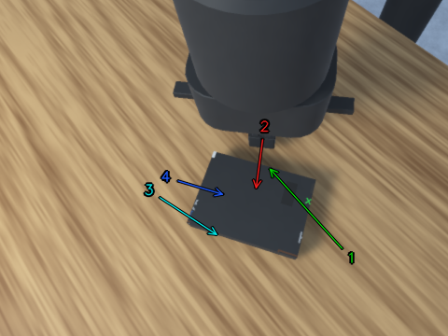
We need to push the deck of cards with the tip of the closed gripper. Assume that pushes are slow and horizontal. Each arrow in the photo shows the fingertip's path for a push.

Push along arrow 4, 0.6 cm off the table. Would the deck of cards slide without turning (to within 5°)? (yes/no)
yes
